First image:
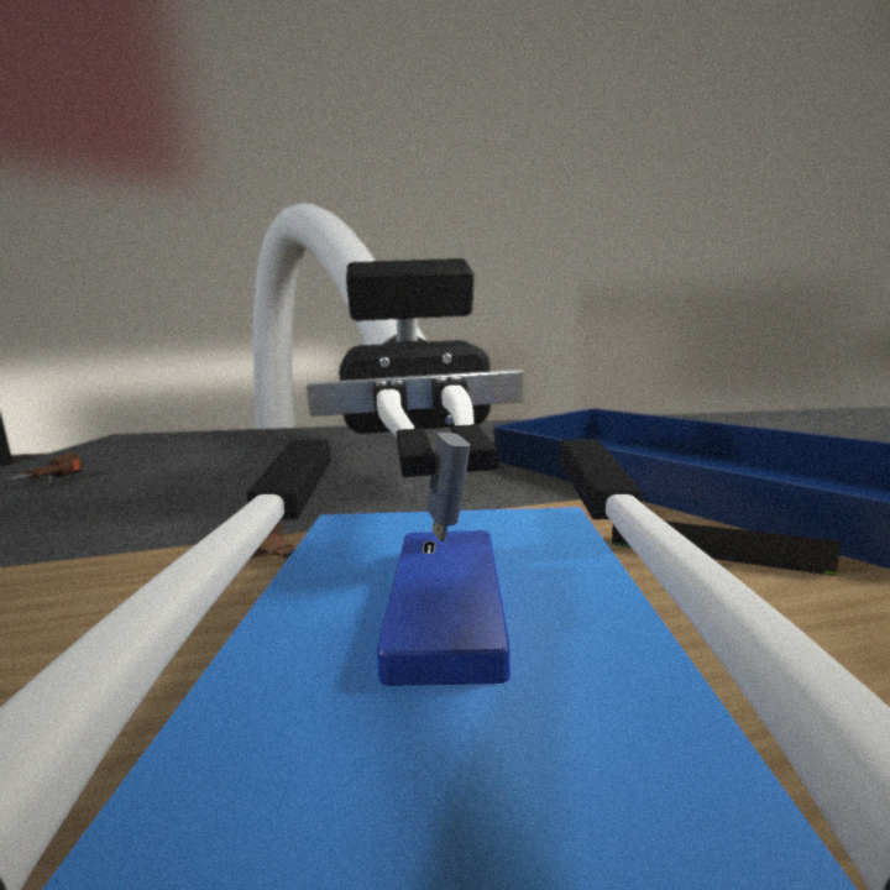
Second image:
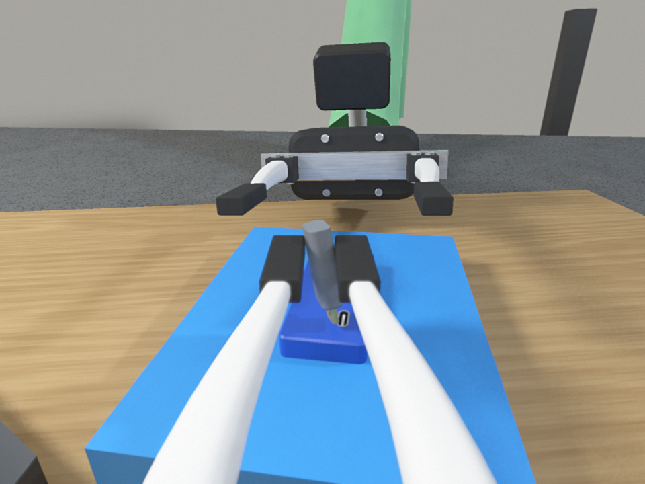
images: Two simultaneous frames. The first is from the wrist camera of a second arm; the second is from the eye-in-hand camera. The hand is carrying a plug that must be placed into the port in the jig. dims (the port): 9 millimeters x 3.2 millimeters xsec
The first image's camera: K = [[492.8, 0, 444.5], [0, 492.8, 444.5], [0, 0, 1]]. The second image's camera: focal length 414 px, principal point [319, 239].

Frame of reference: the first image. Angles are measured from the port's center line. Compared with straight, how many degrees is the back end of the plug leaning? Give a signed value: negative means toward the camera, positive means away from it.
-6°
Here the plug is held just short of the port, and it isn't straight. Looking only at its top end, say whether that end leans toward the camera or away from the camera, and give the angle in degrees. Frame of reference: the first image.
Toward the camera, 6°
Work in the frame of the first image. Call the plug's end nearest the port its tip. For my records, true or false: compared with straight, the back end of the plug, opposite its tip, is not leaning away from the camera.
True
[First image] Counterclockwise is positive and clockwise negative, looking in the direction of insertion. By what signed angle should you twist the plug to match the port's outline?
-24°
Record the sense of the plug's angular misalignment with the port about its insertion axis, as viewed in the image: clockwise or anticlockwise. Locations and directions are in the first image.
anticlockwise
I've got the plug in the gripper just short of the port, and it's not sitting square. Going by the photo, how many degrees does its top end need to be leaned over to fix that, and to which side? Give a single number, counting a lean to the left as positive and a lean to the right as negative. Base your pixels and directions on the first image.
10°
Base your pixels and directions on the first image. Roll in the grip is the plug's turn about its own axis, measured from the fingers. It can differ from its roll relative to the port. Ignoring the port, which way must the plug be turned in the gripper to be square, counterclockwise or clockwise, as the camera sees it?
It must be turned clockwise in the gripper.
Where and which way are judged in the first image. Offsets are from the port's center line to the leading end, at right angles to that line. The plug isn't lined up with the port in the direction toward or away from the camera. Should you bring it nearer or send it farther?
Nearer
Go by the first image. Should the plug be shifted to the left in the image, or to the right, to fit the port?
It should be shifted to the left.
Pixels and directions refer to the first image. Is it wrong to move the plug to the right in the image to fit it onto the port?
Yes
